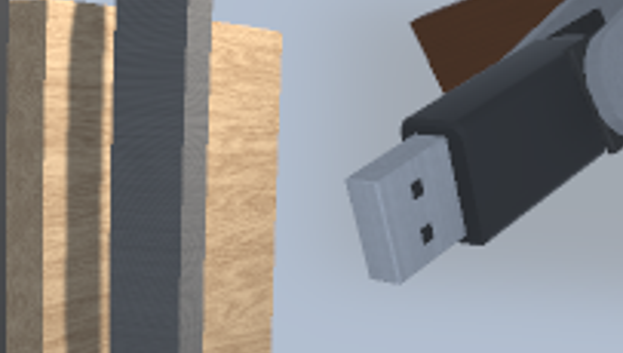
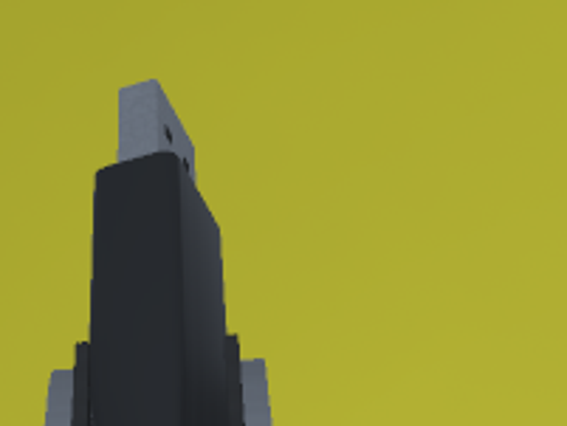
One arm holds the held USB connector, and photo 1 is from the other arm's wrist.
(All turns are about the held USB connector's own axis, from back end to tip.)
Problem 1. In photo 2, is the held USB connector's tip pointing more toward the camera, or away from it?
away
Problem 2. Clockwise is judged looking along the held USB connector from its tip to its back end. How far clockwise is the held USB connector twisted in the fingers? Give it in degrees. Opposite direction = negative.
17.6
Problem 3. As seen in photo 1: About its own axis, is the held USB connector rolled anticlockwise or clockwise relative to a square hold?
clockwise
